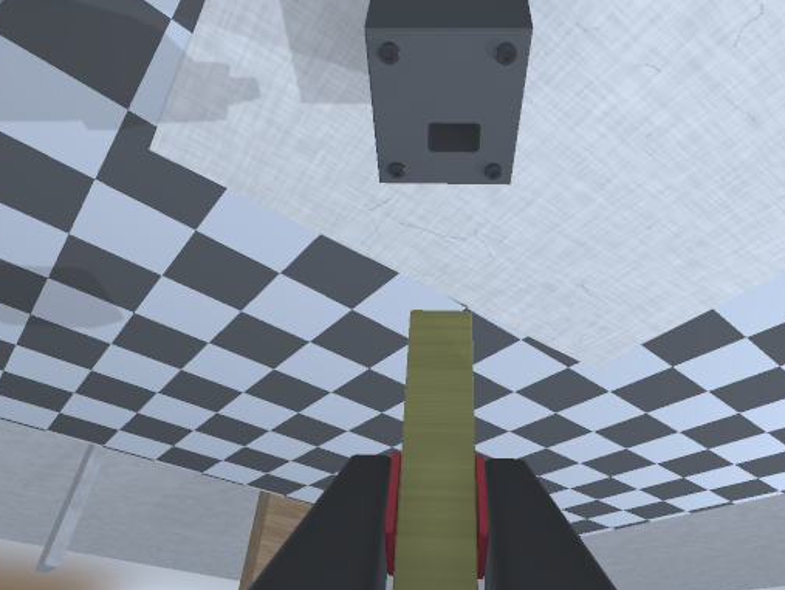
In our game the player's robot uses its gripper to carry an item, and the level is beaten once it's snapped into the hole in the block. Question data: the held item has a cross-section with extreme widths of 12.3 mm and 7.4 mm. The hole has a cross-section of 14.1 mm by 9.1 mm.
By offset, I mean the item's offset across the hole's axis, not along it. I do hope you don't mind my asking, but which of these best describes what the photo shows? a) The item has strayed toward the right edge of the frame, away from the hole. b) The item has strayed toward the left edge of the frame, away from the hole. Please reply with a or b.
b

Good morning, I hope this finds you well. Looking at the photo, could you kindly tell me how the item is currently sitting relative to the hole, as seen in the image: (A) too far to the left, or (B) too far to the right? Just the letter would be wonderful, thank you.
A

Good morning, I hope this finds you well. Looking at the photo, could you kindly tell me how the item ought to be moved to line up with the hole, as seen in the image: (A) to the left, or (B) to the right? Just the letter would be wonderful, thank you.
B

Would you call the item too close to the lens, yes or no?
No

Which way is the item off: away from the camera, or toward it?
away
